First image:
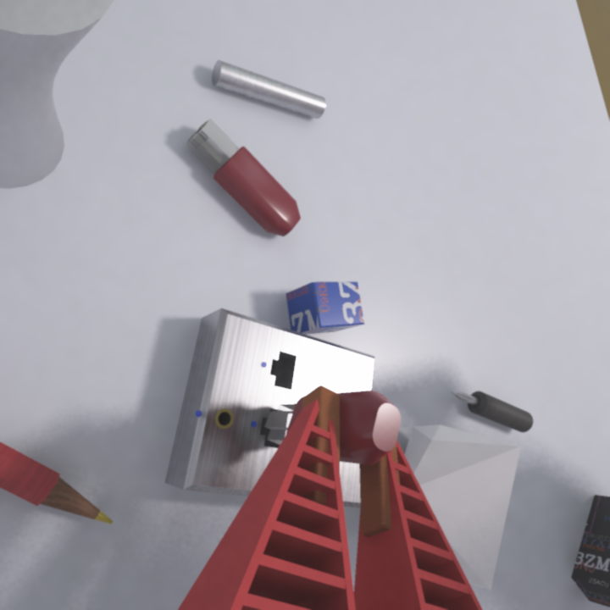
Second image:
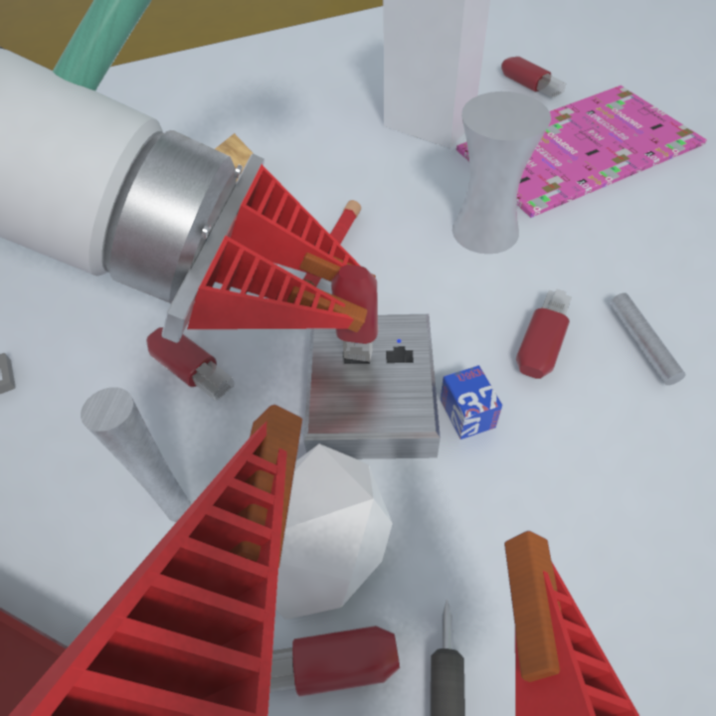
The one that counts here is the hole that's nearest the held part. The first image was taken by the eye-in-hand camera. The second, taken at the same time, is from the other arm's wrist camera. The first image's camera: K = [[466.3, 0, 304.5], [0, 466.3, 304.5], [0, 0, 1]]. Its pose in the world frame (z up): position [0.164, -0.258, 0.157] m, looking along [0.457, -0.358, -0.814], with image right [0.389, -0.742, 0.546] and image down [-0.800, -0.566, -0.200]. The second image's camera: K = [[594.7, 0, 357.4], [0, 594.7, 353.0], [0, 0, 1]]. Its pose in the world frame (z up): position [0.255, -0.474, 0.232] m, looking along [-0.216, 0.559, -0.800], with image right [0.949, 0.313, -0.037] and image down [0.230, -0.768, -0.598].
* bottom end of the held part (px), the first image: (281, 425)
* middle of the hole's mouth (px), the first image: (276, 428)
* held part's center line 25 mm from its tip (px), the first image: (325, 426)
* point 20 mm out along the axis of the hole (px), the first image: (310, 429)
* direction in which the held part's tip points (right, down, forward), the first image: [-0.53, 0.20, 0.82]
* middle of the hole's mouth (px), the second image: (356, 357)
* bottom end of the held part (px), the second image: (358, 354)
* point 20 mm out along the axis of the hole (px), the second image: (354, 329)
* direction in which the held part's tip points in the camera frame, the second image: [0.04, 0.61, 0.79]
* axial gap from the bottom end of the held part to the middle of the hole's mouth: 2 mm
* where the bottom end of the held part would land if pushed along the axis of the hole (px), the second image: (358, 357)
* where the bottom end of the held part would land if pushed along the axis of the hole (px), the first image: (277, 425)

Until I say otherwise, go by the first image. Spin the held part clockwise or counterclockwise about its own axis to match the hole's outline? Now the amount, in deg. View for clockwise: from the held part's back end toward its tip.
counterclockwise, 11°

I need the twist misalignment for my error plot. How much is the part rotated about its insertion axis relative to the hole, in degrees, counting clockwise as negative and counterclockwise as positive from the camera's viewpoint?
-11°

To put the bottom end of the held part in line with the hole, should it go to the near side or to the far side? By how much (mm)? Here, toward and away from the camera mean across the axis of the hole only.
0 mm
